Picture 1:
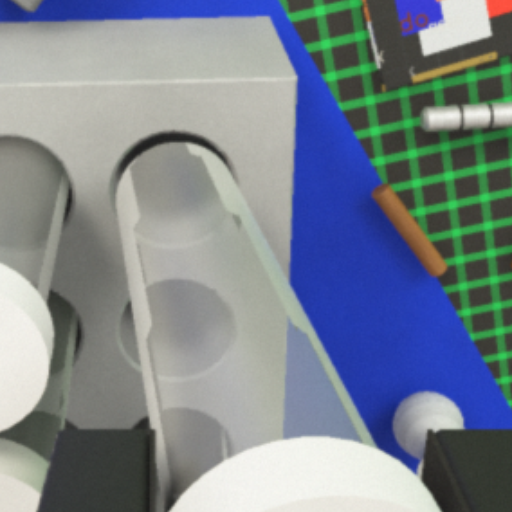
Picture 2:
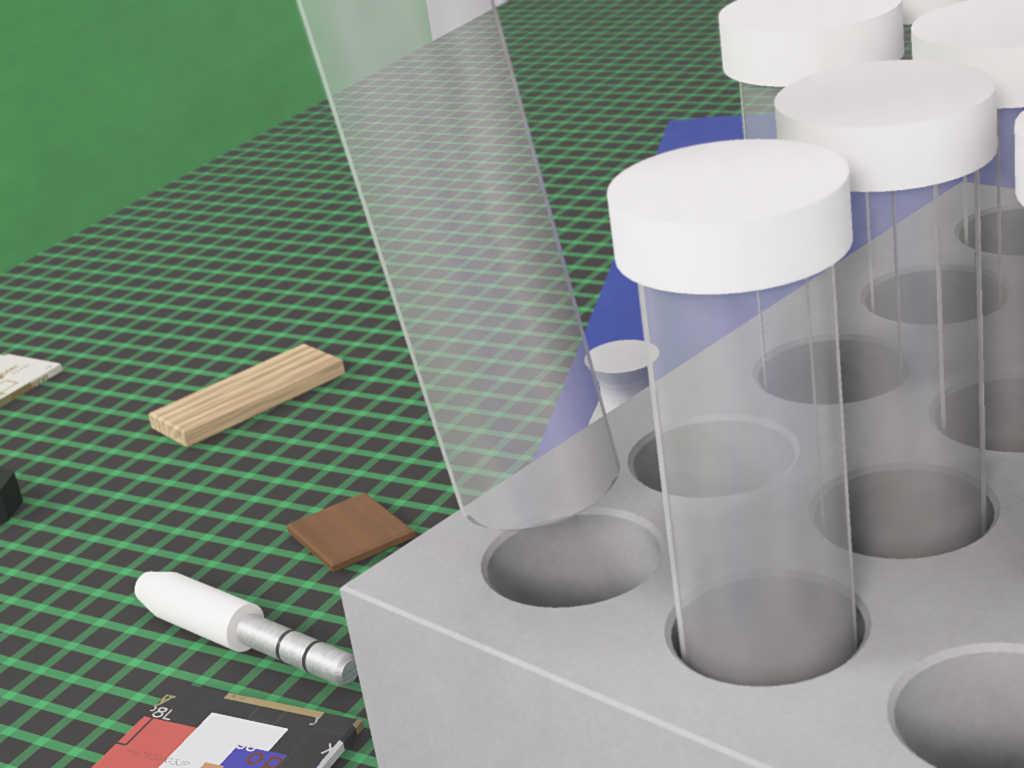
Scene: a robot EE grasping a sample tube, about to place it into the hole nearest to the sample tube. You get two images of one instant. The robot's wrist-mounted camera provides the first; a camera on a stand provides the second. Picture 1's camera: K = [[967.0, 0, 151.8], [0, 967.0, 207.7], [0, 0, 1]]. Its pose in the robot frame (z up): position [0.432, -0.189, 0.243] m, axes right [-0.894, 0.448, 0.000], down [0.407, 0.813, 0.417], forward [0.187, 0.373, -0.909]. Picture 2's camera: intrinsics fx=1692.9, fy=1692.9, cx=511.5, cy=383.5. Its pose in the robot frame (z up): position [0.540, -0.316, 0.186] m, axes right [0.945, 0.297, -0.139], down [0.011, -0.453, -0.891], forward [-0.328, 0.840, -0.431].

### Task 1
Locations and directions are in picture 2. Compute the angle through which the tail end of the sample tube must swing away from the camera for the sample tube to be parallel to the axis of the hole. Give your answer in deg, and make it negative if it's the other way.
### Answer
0

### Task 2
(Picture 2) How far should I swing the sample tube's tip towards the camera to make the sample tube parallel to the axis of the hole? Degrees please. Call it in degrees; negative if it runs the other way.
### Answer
0

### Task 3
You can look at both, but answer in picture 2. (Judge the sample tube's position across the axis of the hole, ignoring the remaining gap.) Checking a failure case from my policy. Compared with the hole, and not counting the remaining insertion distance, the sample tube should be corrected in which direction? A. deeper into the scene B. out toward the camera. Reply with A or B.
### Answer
A

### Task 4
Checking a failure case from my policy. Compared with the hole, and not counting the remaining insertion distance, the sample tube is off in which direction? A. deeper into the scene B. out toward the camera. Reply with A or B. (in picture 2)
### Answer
B

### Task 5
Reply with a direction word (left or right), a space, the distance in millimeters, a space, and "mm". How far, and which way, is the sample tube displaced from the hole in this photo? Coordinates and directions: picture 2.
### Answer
left 3.2 mm

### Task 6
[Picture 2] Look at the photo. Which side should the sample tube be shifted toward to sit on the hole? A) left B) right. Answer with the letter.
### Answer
B
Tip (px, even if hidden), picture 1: (175, 198)
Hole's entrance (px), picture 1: (174, 191)
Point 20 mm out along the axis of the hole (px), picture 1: (176, 232)
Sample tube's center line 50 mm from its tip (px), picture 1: (211, 307)
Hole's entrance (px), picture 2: (572, 554)
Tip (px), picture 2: (540, 489)
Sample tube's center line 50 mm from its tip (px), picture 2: (446, 169)
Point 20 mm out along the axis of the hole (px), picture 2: (555, 437)
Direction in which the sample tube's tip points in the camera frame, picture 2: [0.26, 0.87, 0.42]
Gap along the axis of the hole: 13.6 mm
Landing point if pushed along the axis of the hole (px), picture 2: (553, 568)
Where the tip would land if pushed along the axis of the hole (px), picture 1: (174, 172)

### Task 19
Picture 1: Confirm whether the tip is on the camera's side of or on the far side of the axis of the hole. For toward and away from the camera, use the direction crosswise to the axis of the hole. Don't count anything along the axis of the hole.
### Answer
Camera's side
